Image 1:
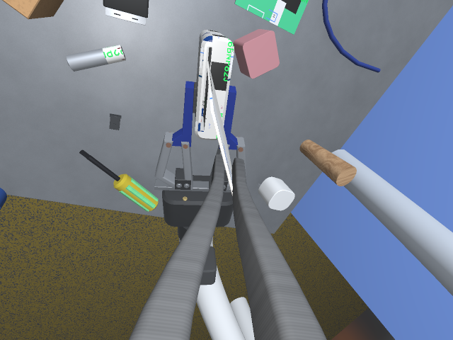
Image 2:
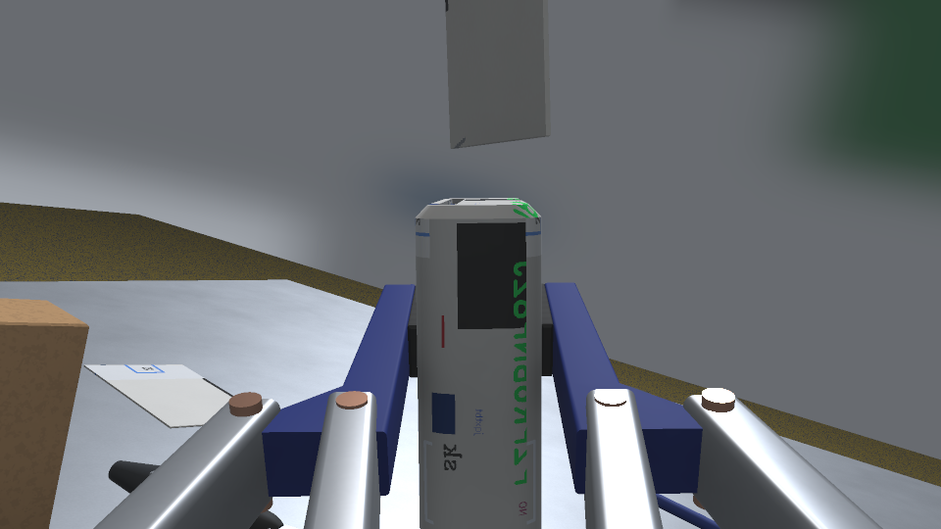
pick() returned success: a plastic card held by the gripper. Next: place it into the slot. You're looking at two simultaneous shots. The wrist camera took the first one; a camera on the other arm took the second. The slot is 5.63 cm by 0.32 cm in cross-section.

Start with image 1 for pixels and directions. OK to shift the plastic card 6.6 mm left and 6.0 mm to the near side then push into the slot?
No. Roll the plastic card 20° clockwise, as seen from its back end. Then make that move, and push it straight in.
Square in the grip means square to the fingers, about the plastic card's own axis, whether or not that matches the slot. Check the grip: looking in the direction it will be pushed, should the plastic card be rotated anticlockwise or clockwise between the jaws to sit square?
It should be rotated clockwise between the jaws.
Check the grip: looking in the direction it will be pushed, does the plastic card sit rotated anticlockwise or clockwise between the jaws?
It sits rotated anticlockwise between the jaws.
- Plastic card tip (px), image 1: (217,104)
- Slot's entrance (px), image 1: (205,92)
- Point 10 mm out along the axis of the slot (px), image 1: (206,97)
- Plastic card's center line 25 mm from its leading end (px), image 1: (220,119)
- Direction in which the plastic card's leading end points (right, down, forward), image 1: [-0.08, -0.56, 0.82]
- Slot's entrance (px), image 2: (453,201)
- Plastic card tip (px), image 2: (493,143)
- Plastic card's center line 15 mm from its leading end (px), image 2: (490,66)
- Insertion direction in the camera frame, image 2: [0.01, 1.00, 0.10]
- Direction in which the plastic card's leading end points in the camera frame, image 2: [0.03, 0.99, 0.11]
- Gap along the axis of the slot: 11.4 mm
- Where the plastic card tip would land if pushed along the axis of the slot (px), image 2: (493,201)
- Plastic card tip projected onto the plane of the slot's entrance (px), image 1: (216,99)
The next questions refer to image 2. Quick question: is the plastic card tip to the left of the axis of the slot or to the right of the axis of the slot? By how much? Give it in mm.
7.9 mm right
